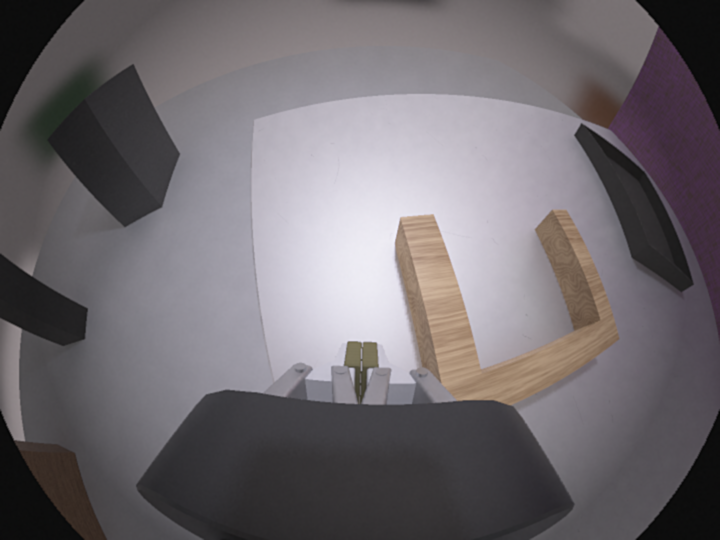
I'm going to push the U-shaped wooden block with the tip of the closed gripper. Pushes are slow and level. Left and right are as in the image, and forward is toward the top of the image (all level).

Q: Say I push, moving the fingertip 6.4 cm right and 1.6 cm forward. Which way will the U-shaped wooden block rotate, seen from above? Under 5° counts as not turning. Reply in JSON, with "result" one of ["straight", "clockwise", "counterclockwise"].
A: {"result": "straight"}

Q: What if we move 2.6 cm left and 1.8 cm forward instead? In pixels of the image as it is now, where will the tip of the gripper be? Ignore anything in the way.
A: [309, 326]

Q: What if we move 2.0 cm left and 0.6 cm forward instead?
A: [319, 351]

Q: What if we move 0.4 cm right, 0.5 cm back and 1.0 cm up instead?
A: [371, 374]
